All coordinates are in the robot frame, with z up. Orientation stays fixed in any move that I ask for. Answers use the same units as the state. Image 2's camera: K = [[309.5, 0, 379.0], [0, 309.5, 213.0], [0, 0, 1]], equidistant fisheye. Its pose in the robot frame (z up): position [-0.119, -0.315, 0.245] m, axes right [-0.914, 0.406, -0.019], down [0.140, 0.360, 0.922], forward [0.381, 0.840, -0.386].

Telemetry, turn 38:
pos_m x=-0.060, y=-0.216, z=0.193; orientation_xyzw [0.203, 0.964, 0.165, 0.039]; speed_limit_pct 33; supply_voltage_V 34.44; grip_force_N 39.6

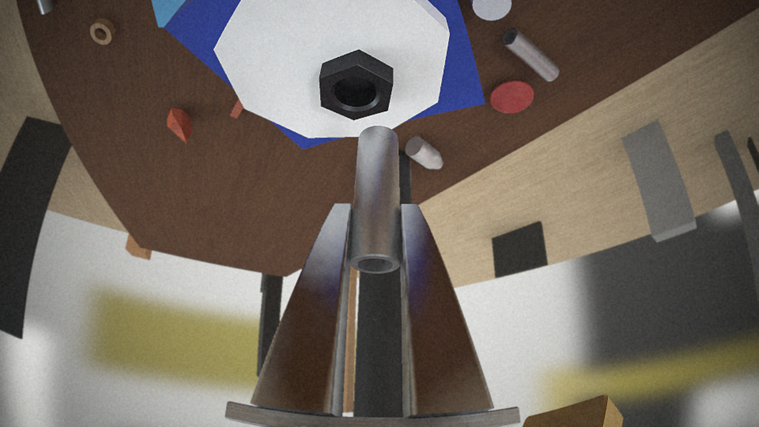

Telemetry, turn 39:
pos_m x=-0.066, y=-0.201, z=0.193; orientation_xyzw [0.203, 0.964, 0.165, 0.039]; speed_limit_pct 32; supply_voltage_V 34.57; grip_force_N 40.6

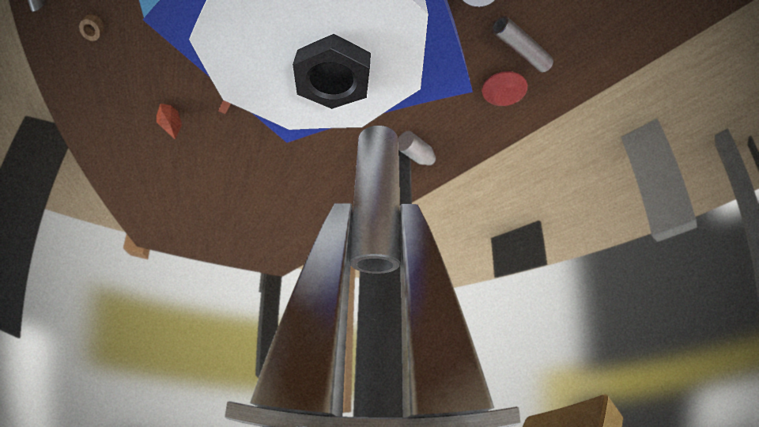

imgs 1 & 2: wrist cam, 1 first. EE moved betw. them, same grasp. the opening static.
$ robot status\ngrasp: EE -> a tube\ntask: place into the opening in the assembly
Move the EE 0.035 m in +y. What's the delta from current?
x=0.000, y=0.035, z=0.000
